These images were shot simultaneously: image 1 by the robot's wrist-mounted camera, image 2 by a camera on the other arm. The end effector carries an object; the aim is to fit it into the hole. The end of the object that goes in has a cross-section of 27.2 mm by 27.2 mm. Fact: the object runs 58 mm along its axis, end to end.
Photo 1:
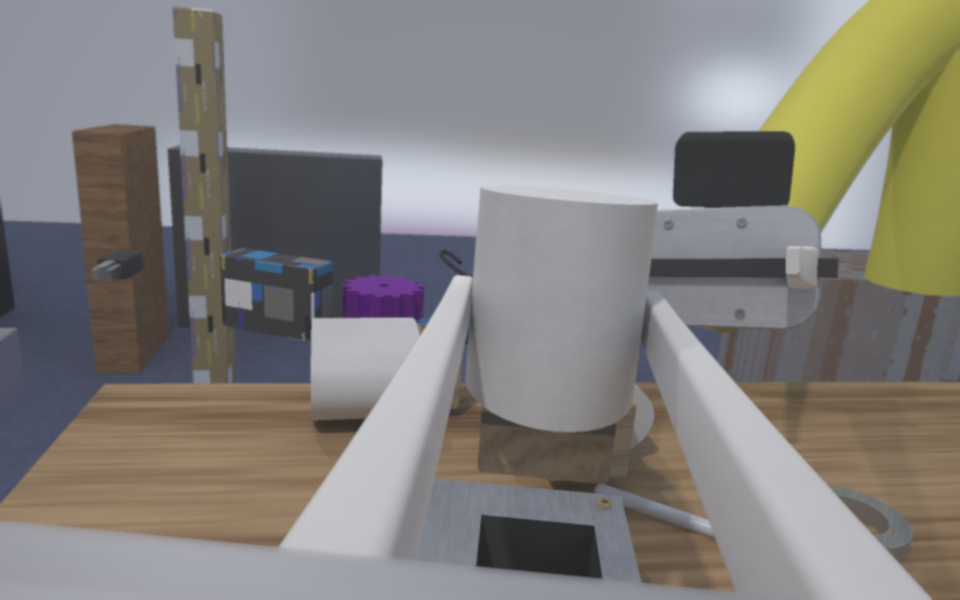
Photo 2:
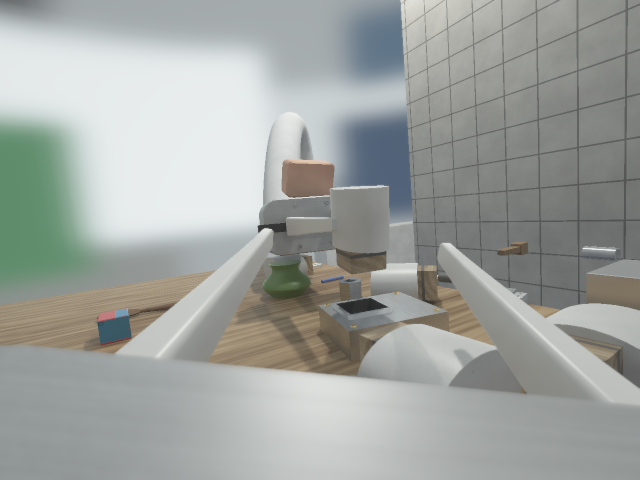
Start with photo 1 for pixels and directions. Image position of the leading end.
(540, 452)
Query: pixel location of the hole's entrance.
(538, 556)
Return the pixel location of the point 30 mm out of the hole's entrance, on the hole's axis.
(550, 443)
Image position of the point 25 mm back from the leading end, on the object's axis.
(551, 345)
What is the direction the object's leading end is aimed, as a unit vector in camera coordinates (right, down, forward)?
[-0.08, 0.98, 0.20]
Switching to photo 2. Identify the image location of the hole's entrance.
(361, 305)
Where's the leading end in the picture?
(360, 267)
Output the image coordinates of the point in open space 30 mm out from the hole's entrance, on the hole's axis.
(358, 265)
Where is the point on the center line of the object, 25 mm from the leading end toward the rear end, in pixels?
(359, 234)
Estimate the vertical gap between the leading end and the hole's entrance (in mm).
28.0
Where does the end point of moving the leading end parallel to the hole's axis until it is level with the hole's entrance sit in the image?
(363, 304)
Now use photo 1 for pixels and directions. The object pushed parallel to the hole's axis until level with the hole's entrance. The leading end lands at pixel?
(529, 557)
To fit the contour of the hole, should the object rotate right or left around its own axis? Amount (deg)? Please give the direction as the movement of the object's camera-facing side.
0°
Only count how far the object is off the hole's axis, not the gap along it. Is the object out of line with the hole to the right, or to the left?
left
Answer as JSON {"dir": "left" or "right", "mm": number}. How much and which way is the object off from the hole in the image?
{"dir": "left", "mm": 2.1}
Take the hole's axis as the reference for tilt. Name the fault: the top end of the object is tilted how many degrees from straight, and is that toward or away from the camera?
5 degrees away from the camera
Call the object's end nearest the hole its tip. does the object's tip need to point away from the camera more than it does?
yes
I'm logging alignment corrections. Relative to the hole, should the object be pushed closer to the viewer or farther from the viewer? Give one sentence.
It should be pushed farther from the viewer.
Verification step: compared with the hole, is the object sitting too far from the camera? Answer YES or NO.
NO
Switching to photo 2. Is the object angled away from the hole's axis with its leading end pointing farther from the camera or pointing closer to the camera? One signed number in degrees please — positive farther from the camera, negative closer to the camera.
5
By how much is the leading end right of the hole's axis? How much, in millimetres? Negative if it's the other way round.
1.7
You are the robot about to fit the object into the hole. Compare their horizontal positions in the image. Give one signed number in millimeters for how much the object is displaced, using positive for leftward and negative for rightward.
-1.7 mm
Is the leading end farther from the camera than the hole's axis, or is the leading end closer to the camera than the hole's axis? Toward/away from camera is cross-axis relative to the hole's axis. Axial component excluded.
Farther
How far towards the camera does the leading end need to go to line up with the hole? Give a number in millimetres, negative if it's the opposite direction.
1.5
